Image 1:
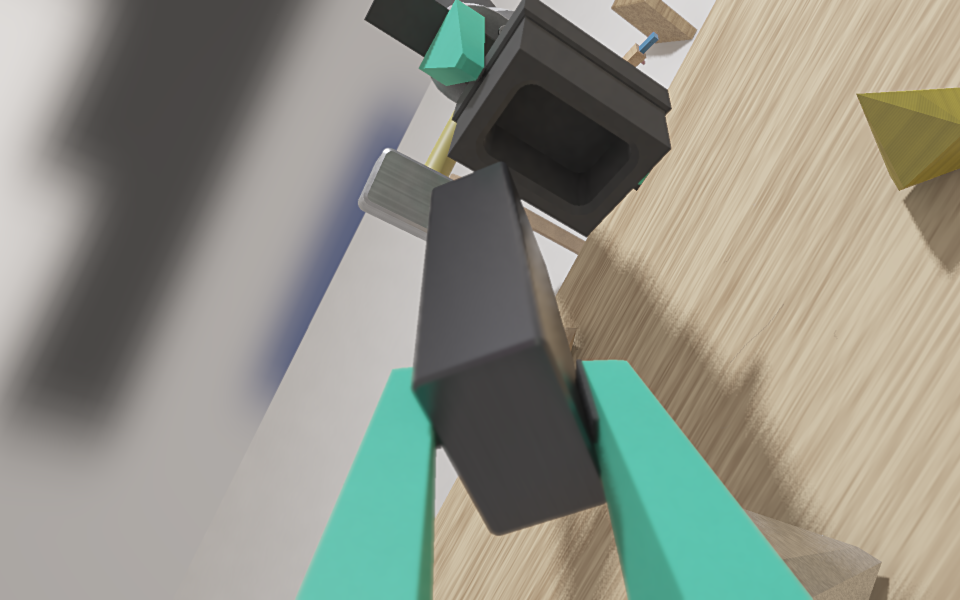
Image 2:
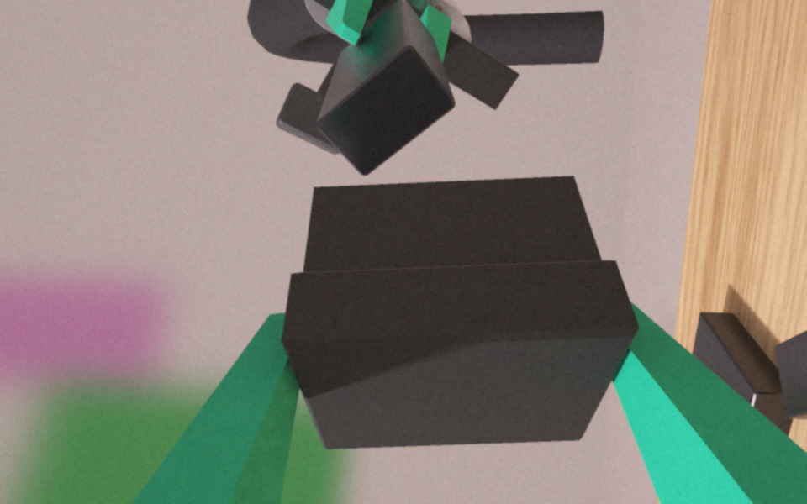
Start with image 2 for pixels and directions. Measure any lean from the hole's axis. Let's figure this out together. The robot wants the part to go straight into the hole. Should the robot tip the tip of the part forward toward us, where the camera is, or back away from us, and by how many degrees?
Back away from us, 17 degrees.

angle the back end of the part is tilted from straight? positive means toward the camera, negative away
-17°

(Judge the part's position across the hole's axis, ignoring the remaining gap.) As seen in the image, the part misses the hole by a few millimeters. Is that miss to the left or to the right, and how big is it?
To the left, 11.6 mm

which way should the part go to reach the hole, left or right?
right

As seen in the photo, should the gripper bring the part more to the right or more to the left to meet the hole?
It should bring it more to the right.

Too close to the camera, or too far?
Too close.
